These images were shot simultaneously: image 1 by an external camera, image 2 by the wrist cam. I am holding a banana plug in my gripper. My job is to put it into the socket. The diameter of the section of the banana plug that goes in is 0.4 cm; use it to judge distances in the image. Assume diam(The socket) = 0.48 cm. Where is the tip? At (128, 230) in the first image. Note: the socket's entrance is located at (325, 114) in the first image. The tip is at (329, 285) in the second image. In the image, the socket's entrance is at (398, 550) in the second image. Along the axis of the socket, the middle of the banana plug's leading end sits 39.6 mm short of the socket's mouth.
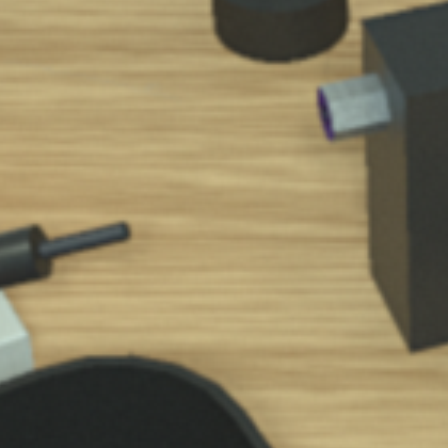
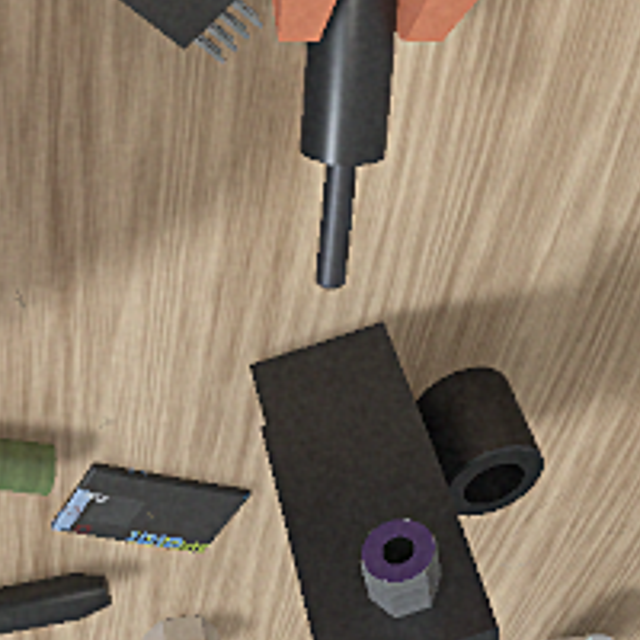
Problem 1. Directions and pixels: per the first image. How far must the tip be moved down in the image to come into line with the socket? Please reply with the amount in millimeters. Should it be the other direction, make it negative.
-13

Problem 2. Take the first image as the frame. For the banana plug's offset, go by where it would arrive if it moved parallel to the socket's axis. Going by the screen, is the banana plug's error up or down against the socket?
The error is down on the screen.

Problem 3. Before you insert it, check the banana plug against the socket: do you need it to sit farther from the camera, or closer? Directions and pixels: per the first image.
Closer

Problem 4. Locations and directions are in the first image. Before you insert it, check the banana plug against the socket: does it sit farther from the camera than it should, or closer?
Farther

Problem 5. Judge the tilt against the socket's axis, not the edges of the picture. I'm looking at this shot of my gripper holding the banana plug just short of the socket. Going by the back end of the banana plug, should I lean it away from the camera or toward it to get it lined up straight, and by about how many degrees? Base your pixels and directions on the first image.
Toward the camera, 27°
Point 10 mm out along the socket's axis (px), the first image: (274, 125)
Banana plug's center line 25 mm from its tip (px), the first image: (7, 259)
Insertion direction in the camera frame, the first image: [0.94, -0.22, 0.26]
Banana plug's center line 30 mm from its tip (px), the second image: (349, 57)
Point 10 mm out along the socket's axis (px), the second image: (390, 515)
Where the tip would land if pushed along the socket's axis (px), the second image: (371, 457)
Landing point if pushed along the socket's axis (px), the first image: (327, 183)

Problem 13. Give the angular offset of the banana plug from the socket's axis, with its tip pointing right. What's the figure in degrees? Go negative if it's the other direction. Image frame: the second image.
-18

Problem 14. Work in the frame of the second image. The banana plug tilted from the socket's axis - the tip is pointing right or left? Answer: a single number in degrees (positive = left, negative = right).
18
